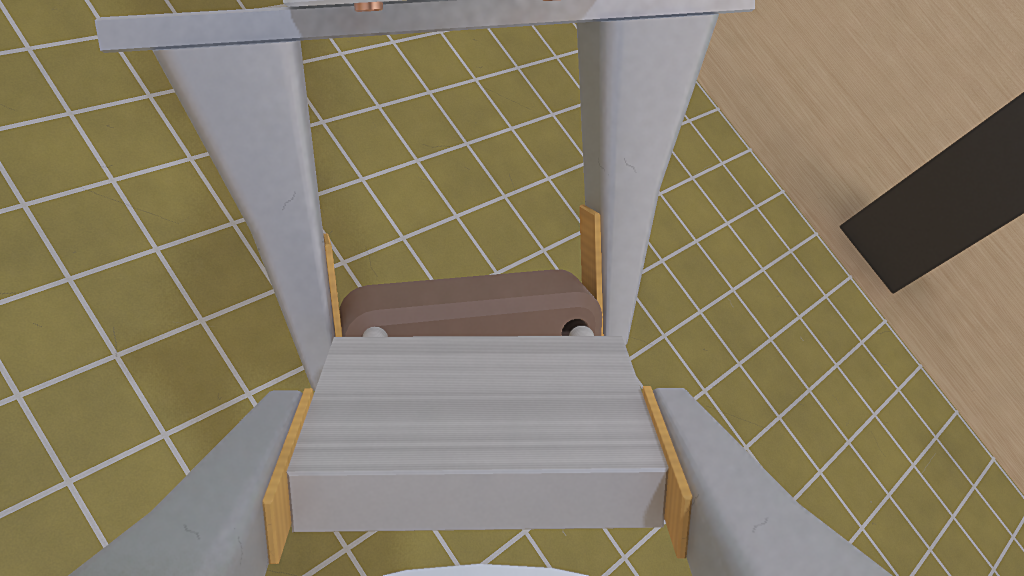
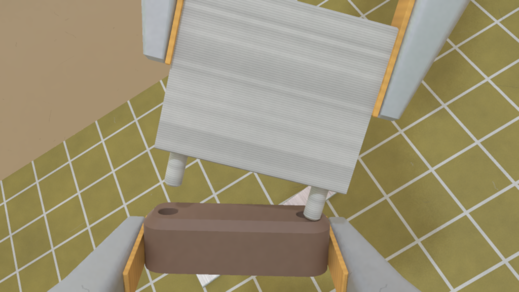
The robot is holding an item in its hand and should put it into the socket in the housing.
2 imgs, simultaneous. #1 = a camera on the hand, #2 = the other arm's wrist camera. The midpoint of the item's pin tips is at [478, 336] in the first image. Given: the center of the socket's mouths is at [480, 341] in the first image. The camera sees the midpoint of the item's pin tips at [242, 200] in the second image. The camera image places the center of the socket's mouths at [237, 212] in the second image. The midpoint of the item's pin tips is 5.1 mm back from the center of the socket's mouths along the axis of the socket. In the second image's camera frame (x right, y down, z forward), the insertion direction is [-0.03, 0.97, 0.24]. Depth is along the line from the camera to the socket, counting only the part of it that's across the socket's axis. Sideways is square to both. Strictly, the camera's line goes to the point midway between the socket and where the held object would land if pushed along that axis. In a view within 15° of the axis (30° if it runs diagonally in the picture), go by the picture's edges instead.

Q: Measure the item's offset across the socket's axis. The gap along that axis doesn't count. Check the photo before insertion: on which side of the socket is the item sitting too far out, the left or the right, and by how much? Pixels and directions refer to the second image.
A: The right, 1.5 mm
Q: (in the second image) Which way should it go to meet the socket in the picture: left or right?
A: Left
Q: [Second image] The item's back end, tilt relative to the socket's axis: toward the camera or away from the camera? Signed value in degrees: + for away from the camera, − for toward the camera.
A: -1
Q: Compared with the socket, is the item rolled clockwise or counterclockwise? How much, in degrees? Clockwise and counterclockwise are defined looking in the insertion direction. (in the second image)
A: 0 degrees
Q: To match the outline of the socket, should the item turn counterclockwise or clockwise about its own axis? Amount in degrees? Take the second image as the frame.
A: 0 degrees
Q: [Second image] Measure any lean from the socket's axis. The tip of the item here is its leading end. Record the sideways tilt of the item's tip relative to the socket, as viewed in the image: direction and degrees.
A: Left, 13°
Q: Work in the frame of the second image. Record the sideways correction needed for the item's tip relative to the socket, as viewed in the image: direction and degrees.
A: Right, 13°
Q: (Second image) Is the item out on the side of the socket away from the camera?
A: No
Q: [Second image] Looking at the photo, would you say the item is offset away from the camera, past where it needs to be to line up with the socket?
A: No
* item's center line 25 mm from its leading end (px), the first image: [478, 396]
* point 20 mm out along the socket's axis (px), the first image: [504, 386]
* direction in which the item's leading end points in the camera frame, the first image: [-0.04, -0.37, 0.93]
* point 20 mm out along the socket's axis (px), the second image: [238, 147]
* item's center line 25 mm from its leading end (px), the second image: [264, 118]
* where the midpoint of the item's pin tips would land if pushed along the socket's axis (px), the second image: [242, 217]
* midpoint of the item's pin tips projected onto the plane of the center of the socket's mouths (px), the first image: [473, 326]
